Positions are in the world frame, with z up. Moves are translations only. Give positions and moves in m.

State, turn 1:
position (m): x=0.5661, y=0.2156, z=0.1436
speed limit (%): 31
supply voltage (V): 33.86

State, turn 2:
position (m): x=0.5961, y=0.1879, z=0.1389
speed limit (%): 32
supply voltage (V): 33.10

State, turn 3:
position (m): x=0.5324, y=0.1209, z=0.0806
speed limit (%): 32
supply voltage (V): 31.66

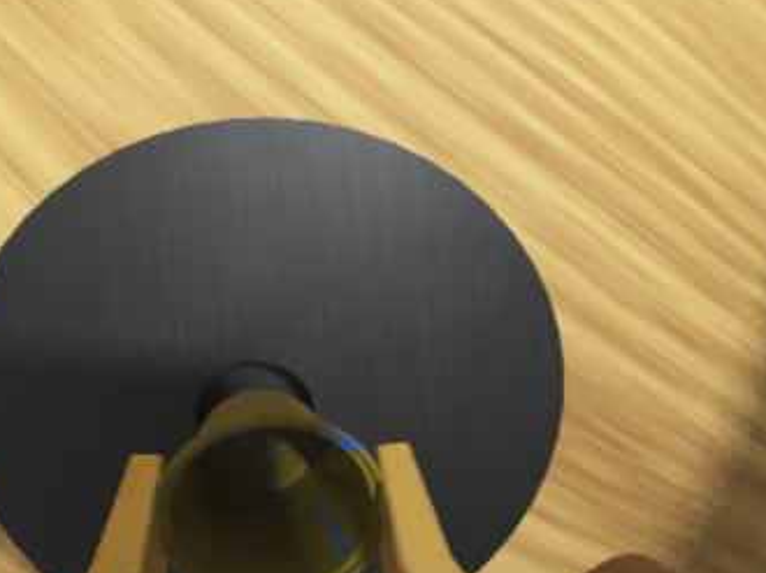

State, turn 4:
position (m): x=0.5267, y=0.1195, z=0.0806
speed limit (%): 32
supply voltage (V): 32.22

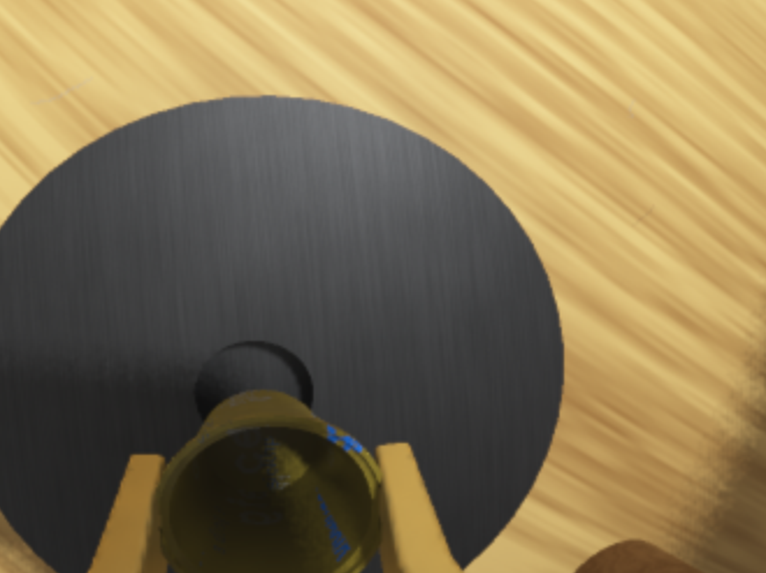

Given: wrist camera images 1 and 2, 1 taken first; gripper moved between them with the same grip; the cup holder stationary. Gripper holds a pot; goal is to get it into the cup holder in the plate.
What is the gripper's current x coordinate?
0.5267 m
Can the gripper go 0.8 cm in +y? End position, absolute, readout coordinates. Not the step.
x=0.5267, y=0.1275, z=0.0806
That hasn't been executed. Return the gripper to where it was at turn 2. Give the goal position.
x=0.5961, y=0.1879, z=0.1389
